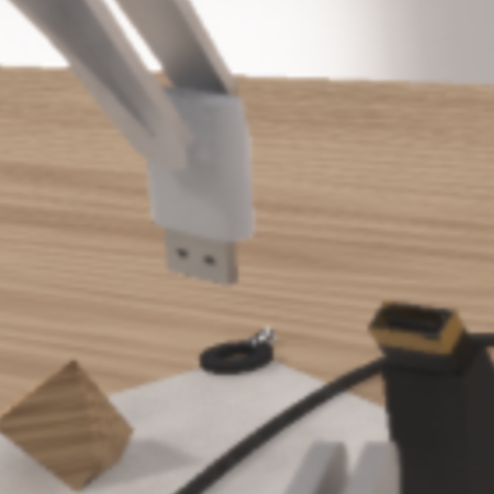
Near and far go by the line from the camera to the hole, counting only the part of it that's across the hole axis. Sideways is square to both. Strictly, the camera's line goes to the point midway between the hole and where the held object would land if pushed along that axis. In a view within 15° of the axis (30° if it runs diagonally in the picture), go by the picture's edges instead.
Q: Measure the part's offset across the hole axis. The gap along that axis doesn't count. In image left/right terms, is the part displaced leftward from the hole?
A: Yes

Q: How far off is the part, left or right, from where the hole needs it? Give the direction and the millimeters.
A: 27.2 mm left

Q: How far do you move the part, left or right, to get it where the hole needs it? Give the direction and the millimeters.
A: 27.2 mm right

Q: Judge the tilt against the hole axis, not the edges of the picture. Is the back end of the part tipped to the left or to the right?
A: right

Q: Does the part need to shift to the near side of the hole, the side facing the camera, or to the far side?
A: near

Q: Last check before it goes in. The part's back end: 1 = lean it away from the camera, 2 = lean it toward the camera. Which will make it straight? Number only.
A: 2

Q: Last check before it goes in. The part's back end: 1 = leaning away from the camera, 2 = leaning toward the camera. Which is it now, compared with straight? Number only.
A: 1

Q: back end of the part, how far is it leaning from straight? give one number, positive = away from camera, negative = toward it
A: +15°
